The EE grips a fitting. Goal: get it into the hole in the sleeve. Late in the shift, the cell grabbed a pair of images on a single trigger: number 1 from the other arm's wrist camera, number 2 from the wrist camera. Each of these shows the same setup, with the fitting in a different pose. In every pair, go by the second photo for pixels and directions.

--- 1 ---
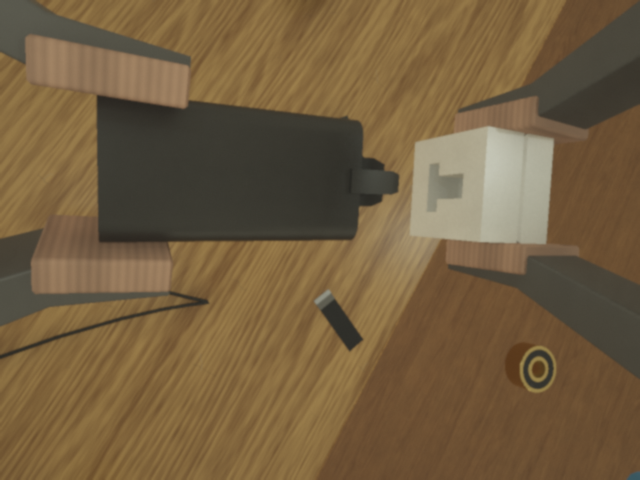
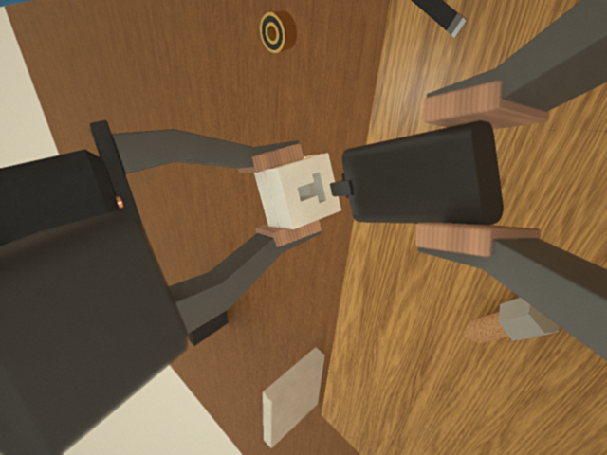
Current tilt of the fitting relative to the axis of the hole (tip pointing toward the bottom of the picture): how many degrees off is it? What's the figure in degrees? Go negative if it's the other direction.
+2
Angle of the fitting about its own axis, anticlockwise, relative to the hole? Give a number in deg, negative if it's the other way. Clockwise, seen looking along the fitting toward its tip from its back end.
-4
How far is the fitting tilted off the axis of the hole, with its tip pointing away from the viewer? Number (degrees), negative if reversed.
-1
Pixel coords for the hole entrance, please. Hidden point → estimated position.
[311, 190]

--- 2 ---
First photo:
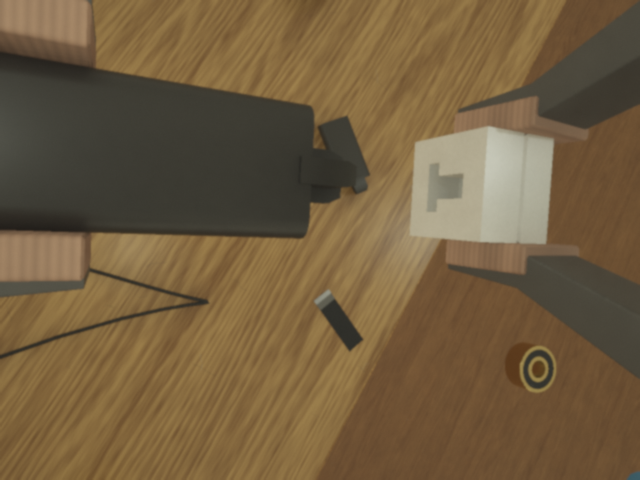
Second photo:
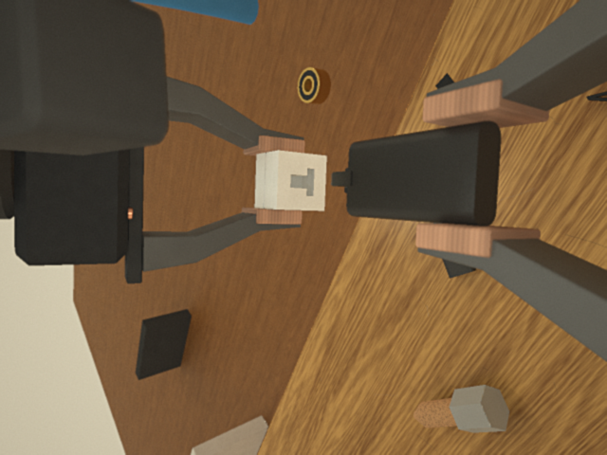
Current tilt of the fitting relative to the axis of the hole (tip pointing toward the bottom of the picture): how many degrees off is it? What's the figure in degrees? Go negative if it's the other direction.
0
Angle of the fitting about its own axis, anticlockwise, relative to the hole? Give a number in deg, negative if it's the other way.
0
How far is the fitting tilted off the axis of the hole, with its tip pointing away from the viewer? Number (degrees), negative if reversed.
0
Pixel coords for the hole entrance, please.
[302, 181]

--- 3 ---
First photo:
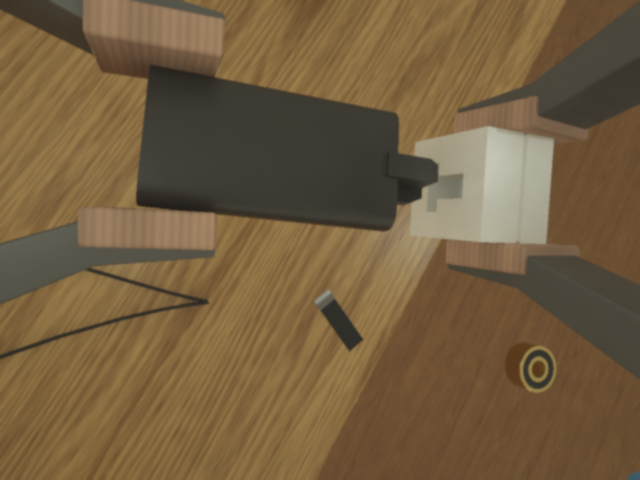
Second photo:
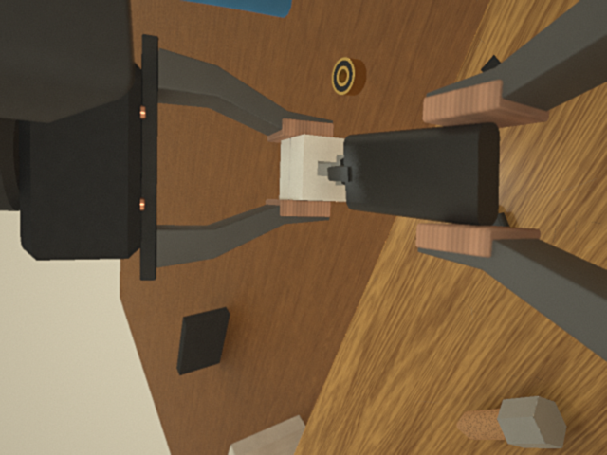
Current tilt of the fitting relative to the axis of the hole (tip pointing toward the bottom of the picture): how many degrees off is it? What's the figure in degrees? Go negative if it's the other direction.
-4
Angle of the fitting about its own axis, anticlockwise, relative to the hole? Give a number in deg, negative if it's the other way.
+9
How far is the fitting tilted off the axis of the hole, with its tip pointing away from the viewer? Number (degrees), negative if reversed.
-7
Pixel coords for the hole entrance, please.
[330, 169]

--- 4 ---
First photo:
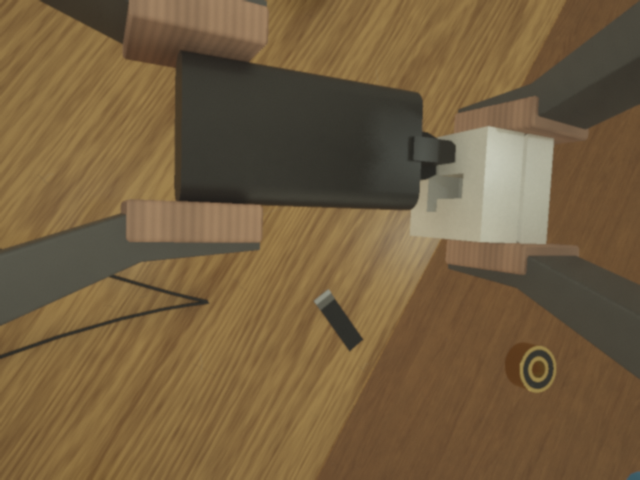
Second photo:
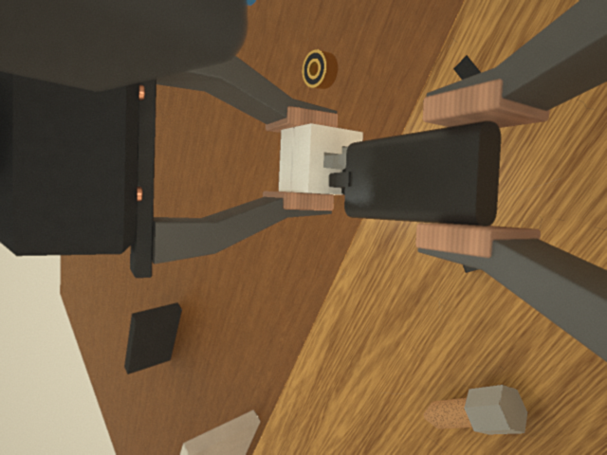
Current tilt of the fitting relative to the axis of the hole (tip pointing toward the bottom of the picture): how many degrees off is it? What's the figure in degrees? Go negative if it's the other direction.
+1
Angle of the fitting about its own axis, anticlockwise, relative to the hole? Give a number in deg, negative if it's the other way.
0
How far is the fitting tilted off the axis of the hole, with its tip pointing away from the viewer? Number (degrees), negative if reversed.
0
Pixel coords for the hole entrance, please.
[336, 161]

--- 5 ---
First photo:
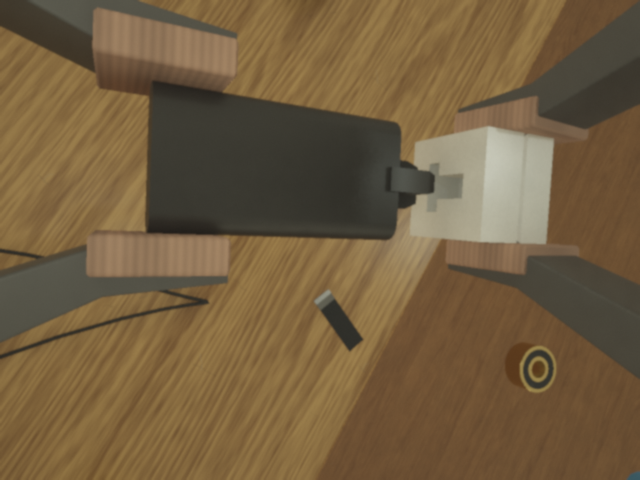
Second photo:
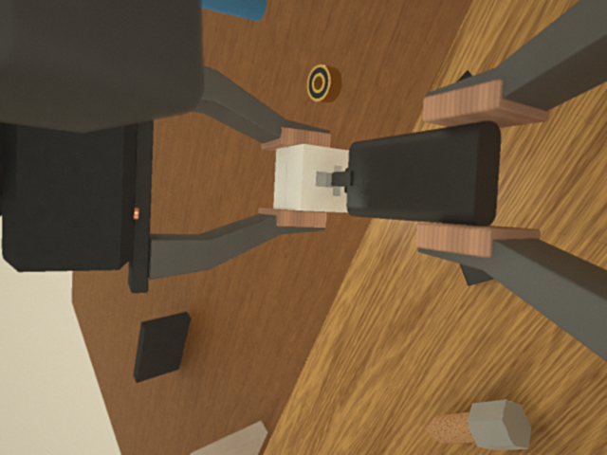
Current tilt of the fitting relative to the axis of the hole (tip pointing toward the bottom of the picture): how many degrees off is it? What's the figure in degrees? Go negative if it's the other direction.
0
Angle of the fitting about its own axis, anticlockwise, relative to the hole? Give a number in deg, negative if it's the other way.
+1
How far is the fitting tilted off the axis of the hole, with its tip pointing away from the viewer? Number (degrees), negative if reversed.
0
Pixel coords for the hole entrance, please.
[328, 179]
